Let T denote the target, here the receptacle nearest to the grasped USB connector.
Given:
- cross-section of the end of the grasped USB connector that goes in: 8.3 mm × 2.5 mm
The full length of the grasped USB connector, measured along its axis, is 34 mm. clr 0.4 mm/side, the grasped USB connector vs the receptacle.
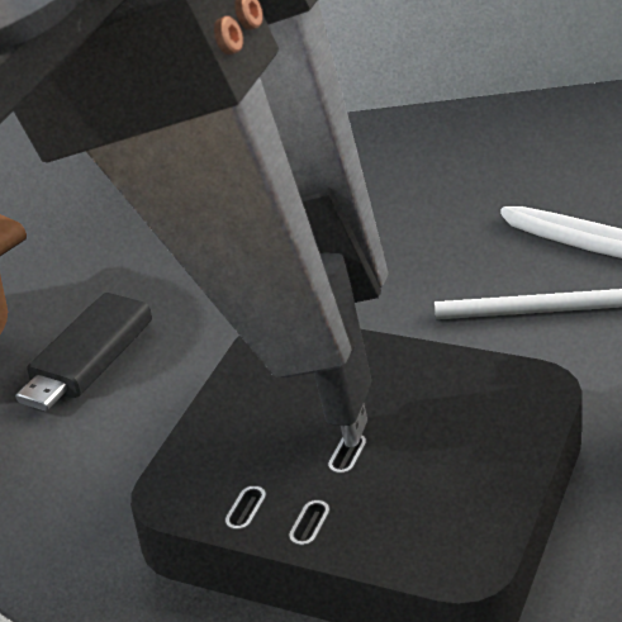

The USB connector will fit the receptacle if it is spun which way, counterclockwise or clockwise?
clockwise
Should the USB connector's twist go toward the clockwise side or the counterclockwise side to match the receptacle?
clockwise
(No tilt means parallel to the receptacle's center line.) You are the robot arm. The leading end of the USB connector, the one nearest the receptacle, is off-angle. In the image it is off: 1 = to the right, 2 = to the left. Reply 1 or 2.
1
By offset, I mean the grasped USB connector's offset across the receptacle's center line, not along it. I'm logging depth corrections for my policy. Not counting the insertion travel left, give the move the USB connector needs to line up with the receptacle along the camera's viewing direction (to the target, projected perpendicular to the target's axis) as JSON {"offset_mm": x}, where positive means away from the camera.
{"offset_mm": -4.7}
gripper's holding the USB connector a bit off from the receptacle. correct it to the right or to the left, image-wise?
to the left
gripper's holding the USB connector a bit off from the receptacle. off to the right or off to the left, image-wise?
to the right
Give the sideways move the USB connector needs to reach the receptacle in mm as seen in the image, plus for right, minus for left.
-2.0 mm
